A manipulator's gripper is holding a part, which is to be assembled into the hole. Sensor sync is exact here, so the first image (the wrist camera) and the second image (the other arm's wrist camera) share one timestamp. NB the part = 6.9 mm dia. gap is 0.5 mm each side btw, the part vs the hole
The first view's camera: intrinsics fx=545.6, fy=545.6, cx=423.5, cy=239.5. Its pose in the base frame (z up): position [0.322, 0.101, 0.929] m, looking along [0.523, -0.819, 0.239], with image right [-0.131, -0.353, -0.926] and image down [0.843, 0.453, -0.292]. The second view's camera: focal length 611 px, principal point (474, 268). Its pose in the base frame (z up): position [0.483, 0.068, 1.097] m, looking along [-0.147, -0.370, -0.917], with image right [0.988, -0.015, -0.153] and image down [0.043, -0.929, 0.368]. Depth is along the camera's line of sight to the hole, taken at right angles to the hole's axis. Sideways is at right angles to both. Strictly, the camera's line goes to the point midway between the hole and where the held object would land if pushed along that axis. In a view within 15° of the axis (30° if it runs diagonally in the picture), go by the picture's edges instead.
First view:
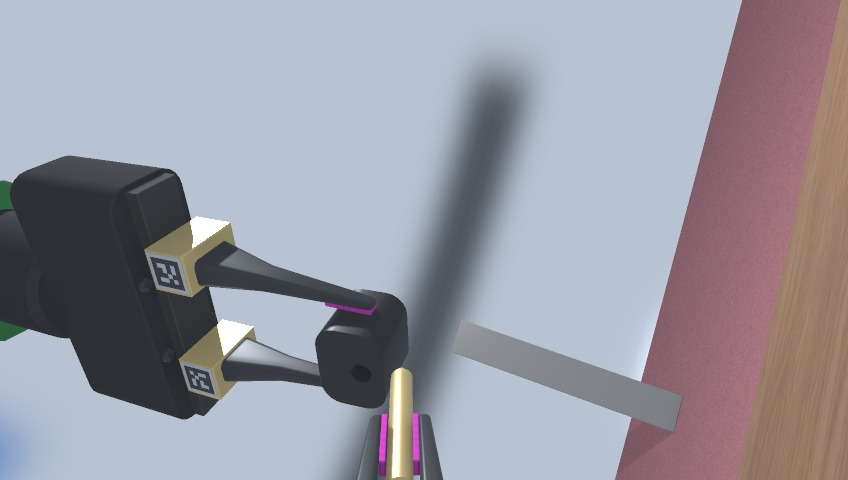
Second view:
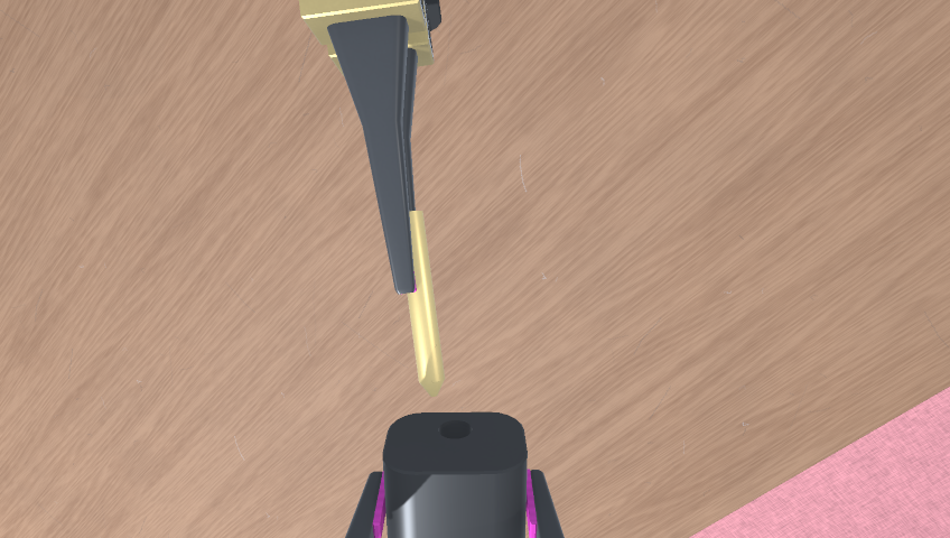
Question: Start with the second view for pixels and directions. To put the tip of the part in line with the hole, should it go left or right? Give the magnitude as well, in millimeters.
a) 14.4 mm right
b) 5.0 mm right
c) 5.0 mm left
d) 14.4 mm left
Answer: b
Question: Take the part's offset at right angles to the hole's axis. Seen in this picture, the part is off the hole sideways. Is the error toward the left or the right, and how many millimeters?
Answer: Toward the left, 5.0 mm
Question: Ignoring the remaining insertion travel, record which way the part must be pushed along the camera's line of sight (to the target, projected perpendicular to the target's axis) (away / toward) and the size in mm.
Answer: Toward, 15.1 mm
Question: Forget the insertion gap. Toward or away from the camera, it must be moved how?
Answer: Toward the camera
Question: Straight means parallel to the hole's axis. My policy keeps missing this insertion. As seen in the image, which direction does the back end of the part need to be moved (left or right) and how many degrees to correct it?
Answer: Right, 6 degrees
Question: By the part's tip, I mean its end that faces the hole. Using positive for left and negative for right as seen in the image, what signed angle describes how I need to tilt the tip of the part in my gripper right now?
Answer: 6°
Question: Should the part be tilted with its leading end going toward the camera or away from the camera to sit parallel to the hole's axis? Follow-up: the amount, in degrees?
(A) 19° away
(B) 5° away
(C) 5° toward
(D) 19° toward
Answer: A
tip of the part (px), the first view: (401, 369)
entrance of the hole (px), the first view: (361, 373)
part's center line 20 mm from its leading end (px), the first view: (401, 410)
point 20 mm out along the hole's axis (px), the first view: (335, 417)
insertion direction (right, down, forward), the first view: [0.29, -0.47, 0.83]
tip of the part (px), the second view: (434, 396)
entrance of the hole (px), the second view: (455, 429)
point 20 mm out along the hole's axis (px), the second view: (453, 352)
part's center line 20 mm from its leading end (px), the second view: (423, 319)
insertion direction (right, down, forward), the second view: [0.00, 0.95, 0.31]
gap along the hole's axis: 0.4 mm
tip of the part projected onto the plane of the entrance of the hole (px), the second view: (434, 397)
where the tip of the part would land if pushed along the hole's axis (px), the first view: (402, 368)
